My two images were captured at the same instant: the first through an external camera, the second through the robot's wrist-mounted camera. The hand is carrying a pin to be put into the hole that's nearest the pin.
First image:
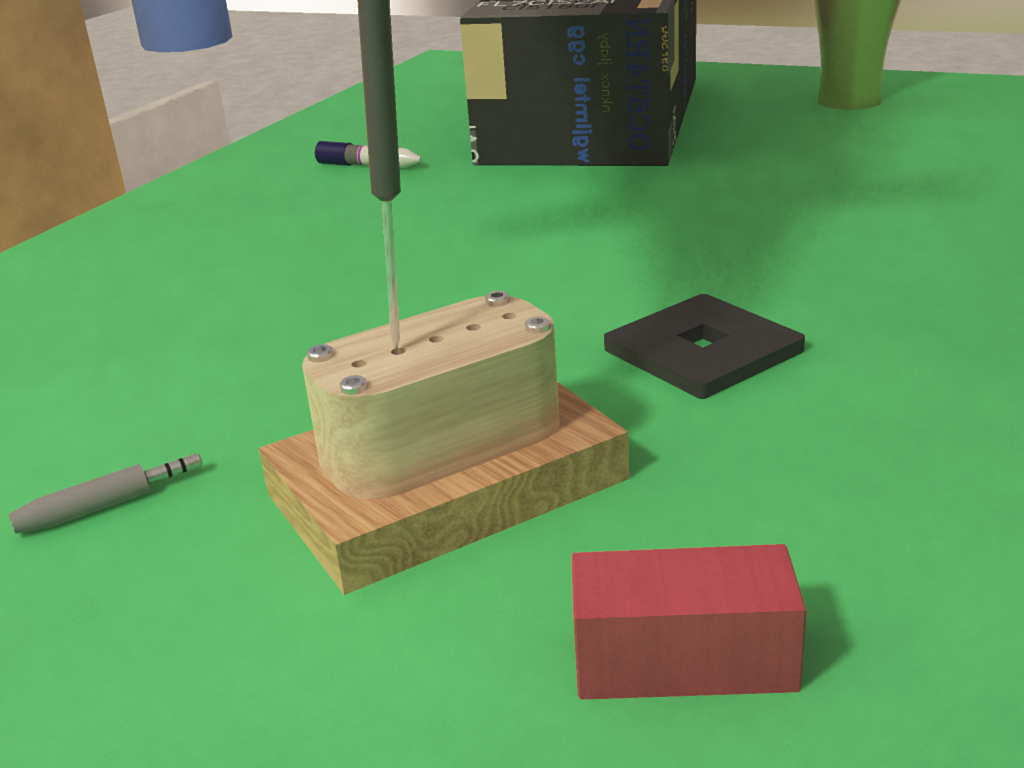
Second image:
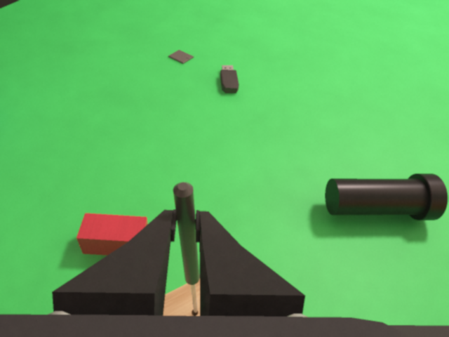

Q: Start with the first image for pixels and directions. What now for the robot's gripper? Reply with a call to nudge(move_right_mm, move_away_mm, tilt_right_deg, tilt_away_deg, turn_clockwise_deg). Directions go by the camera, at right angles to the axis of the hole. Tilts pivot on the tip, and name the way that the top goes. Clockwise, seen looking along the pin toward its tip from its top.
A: nudge(0.4, -0.2, -3, 1, 0)
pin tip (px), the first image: (396, 350)
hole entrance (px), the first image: (398, 351)
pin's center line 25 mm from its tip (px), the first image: (389, 242)
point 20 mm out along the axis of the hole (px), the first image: (387, 265)
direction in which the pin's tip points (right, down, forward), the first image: [0.01, 0.88, 0.48]
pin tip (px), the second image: (195, 312)
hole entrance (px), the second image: (194, 312)
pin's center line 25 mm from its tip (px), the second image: (193, 289)
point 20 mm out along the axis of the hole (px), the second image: (195, 294)
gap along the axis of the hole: 0 mm
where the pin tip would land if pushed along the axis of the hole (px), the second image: (195, 312)
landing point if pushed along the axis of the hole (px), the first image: (396, 351)
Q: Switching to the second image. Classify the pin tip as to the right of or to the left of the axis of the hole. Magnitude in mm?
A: 0 mm
